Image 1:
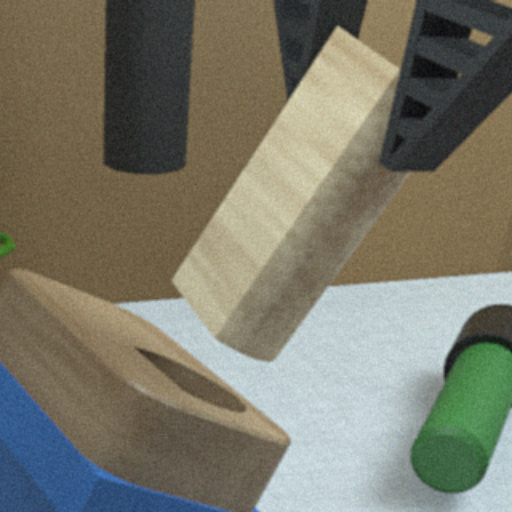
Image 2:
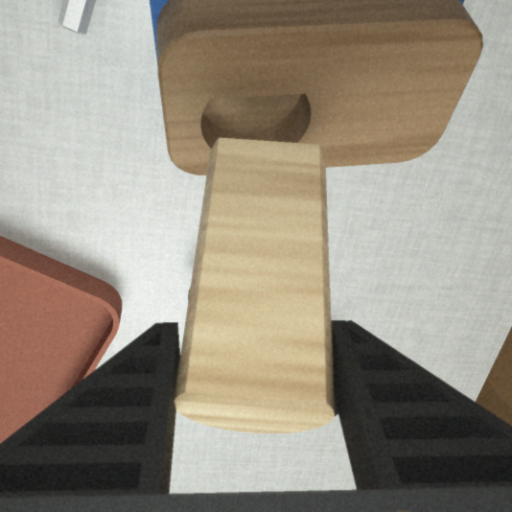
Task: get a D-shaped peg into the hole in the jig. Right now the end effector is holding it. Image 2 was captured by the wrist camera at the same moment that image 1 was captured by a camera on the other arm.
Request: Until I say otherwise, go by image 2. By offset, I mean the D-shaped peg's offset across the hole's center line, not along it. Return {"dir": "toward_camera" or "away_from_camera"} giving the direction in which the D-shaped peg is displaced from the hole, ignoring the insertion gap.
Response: {"dir": "away_from_camera"}
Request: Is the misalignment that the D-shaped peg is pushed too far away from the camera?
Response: Yes
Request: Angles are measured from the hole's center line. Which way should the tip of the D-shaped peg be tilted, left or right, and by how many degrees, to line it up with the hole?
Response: Left, 11 degrees
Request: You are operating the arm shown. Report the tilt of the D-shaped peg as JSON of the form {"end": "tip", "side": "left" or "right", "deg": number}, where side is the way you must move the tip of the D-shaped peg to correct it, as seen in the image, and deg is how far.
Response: {"end": "tip", "side": "left", "deg": 11}
